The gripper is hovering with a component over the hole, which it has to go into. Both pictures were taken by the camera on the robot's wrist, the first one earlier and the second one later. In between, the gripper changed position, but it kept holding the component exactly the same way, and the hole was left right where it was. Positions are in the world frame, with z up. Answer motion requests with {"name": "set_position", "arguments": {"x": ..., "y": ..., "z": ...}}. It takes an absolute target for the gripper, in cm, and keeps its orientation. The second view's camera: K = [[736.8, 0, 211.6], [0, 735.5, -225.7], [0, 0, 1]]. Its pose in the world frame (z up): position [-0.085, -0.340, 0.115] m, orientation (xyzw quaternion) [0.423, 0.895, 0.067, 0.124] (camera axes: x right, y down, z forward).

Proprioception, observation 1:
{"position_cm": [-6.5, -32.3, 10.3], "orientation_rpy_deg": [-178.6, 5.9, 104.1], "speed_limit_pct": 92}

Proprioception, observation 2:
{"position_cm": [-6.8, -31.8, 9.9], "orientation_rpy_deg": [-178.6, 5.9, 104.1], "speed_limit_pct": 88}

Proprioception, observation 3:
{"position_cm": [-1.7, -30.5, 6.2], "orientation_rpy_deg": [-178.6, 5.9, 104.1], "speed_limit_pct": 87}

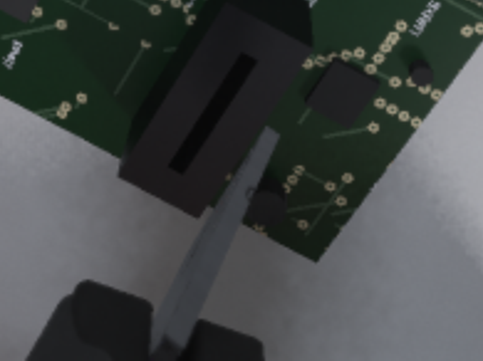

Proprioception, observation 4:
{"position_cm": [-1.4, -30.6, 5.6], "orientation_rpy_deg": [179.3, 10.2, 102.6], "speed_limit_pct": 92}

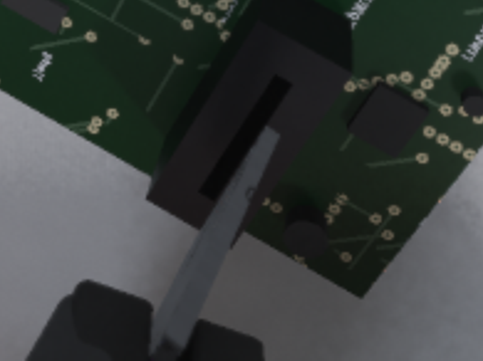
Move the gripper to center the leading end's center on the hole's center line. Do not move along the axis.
{"name": "set_position", "arguments": {"x": -1.4, "y": -30.6, "z": 5.6}}
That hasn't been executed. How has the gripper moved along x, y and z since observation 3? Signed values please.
[0.3, -0.1, -0.6]
